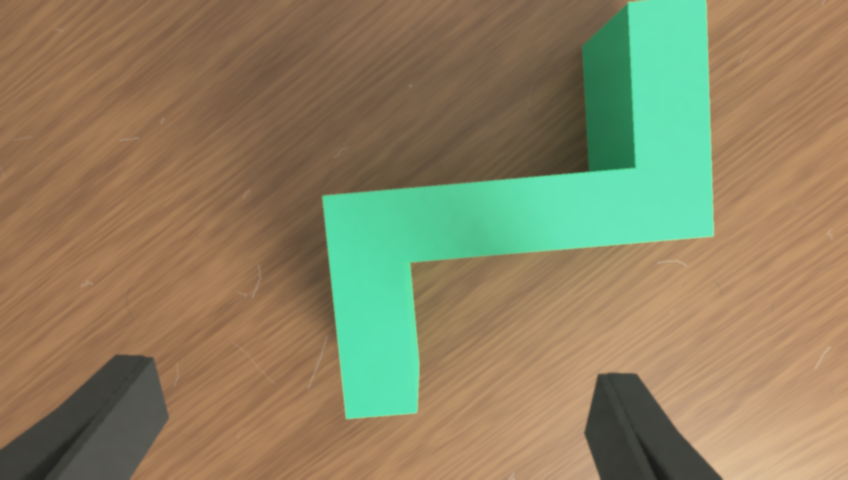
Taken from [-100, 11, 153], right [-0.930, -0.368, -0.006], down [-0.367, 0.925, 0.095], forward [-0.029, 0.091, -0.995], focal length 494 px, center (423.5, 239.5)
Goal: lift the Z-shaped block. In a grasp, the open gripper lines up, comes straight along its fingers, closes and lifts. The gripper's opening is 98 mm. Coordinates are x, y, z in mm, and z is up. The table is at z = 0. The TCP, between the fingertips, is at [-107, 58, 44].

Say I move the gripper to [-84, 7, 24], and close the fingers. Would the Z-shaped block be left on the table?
Yes.

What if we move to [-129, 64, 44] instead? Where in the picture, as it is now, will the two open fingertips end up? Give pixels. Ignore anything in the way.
[244, 443] and [667, 459]
